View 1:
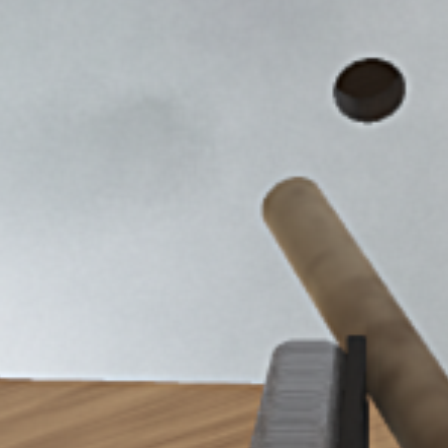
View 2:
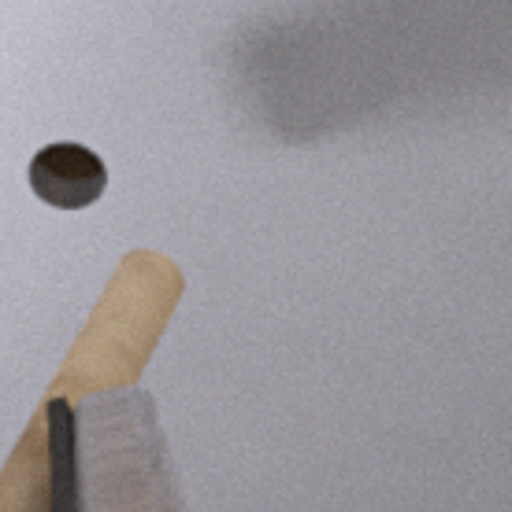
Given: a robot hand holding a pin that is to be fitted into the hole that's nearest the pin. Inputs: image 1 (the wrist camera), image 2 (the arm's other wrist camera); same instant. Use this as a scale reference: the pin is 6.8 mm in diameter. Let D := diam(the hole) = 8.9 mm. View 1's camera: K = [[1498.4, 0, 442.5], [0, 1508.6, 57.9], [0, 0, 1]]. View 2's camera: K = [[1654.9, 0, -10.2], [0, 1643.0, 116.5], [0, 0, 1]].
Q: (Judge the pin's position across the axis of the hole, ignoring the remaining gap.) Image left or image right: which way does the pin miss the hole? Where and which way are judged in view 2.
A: Image right
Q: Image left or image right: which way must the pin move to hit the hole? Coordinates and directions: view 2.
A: Image left
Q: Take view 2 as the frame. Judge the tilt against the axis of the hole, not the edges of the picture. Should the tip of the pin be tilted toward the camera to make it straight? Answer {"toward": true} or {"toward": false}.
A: {"toward": false}
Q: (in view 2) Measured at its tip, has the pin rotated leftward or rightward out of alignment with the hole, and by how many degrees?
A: Rightward, 14.2°
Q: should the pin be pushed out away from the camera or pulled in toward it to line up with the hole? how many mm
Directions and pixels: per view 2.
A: pushed out away from the camera, 4.4 mm
